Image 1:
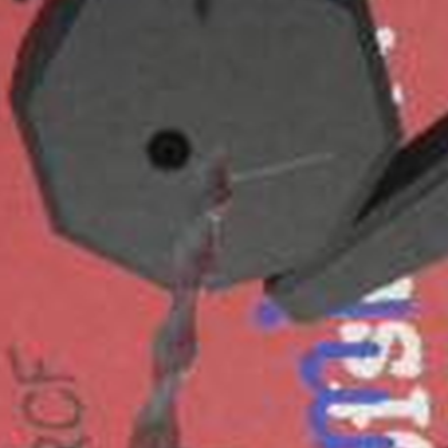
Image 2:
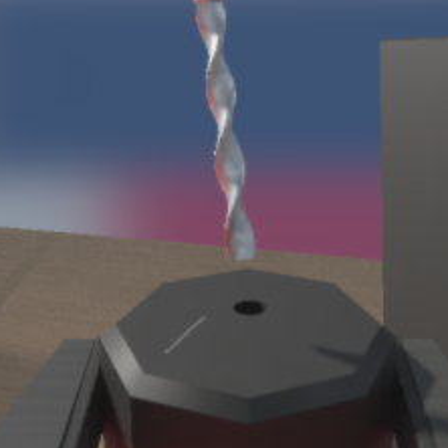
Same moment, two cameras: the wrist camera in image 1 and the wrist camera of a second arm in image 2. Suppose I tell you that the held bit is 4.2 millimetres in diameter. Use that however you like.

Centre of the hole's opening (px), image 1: (169, 150)
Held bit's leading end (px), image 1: (217, 162)
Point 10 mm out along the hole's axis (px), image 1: (171, 185)
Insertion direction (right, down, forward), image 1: [-0.01, -0.27, 0.96]
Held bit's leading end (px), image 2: (241, 259)
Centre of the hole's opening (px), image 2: (249, 307)
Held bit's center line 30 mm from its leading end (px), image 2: (214, 43)
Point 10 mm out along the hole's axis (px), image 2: (249, 242)
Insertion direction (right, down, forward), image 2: [0.00, 0.98, 0.22]
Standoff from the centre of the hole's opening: 9.6 mm
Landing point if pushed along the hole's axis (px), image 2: (242, 323)
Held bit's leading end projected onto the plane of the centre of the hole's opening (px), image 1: (213, 129)

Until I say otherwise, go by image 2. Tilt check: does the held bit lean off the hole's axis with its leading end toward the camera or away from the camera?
Toward

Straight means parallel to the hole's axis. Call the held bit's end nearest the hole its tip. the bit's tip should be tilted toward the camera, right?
no

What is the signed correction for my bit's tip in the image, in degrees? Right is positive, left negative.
-7°

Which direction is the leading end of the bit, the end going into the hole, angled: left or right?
right

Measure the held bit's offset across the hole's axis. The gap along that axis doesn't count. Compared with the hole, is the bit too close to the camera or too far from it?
Too close

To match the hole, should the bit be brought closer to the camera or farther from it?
Farther

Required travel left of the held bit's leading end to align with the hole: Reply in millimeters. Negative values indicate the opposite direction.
-1.1

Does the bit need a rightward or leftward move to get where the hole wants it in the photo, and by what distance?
Rightward, 1.1 mm
